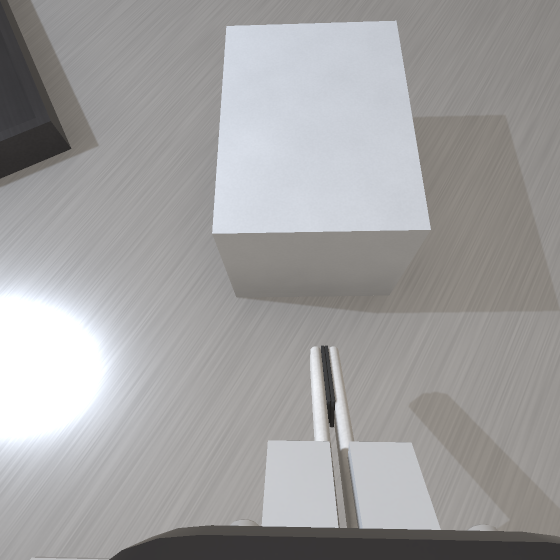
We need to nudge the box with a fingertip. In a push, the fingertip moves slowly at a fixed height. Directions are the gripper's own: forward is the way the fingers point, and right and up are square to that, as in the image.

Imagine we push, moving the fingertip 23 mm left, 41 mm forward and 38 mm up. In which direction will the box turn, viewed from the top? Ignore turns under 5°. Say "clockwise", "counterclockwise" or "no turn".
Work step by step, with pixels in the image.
The push goes from (323, 357) to (259, 209).
In the image, it goes mostly up.
The center of mass is at (311, 167). Projected to the push's height, it's at (312, 150).
The push's line passes left of the center of mass.
Pushing up, left of the center of mass, turns it clockwise.
Answer: clockwise

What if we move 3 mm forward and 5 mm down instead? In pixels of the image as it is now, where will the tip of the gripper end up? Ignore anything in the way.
(322, 363)

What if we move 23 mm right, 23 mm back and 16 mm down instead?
(408, 452)
